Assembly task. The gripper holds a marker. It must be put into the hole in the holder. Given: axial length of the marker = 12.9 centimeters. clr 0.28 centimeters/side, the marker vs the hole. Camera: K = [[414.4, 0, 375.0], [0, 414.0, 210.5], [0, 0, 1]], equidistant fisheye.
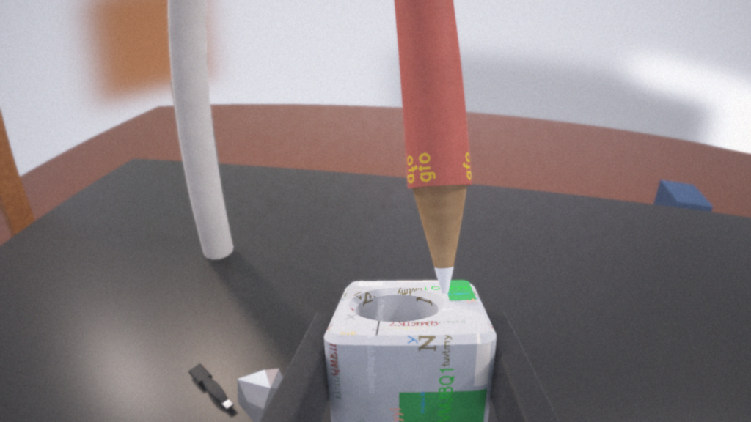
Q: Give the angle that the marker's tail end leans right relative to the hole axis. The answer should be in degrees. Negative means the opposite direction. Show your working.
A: Leading end at (444, 292)
50 mm back along its center line: (434, 118)
If it were straight, that would be at (444, 114)
The difference has a component of 8.2 px left
At about 3.59 px/mm, that's 8.2 / 3.59 = 2.3 mm
Its tail end leans asin(2.3 / 50) = 3° that way, so its leading end points right
=> -3
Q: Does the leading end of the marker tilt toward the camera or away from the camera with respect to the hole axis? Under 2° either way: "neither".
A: toward
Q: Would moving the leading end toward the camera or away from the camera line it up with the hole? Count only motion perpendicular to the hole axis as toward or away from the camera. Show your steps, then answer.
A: Leading end at (444, 292), hole at (396, 302)
Gap along the axis ≈ 2.3 mm
Pushed straight in, it lands at (444, 300)
Its miss has a component of 2.6 px away from the camera
Scale that way ≈ 1.23 px/mm
Offset = 2.6 / 1.23 = 2.1 mm
=> toward
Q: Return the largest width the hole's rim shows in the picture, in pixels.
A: 83 px
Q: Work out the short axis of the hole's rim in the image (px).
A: 30 px
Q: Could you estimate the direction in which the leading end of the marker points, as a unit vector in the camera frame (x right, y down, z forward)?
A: [0.06, 1.00, 0.02]
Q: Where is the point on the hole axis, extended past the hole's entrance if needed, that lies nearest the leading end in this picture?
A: (396, 295)
